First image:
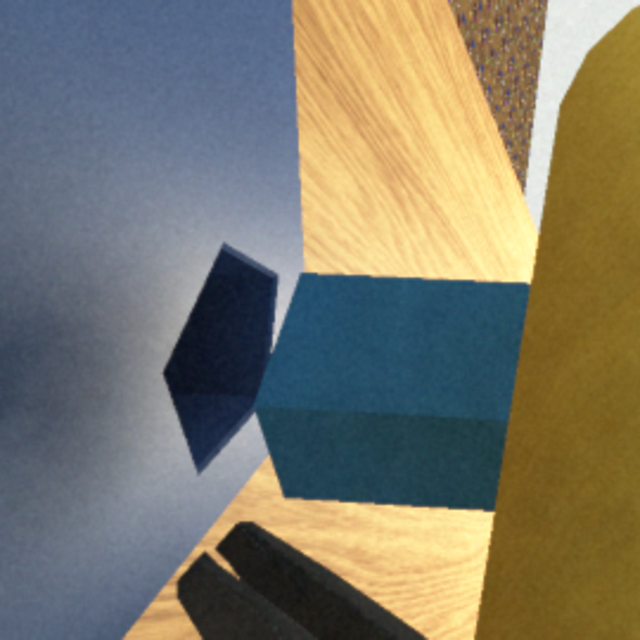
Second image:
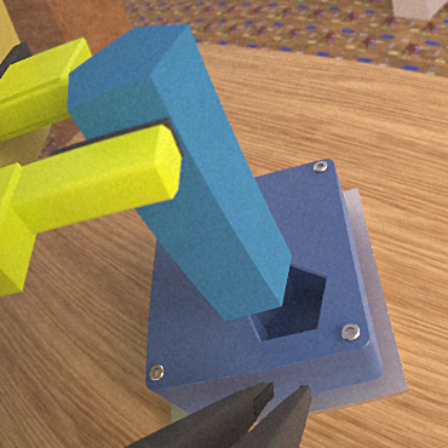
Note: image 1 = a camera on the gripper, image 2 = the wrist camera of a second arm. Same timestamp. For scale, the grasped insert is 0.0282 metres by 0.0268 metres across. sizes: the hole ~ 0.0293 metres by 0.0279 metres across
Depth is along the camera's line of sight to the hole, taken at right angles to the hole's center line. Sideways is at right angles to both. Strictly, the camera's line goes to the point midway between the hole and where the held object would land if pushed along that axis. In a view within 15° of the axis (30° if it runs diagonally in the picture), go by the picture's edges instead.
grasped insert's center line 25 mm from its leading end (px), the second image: (216, 228)
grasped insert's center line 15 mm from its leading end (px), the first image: (417, 381)
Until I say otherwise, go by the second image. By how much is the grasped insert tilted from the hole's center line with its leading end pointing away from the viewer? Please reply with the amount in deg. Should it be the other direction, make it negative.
0
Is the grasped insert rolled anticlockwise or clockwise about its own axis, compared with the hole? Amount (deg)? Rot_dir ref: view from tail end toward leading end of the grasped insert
2 degrees anticlockwise
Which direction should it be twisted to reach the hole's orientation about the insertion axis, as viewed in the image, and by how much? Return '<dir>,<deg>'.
clockwise,2
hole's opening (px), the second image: (284, 299)
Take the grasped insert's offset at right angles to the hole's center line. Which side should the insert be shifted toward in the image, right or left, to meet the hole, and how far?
Right, 5.5 mm
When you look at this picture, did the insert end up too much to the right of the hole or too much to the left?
left
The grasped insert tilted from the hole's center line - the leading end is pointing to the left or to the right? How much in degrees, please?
0 degrees
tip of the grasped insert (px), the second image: (249, 279)
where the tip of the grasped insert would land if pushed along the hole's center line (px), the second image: (265, 302)
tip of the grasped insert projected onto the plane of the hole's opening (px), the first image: (205, 369)
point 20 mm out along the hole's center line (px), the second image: (262, 265)
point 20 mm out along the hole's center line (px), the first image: (366, 357)
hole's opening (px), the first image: (230, 350)
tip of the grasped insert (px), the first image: (307, 375)
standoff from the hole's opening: 14.3 mm
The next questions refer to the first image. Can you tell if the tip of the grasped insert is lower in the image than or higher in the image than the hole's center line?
lower
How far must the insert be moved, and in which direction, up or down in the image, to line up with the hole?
2.7 mm up
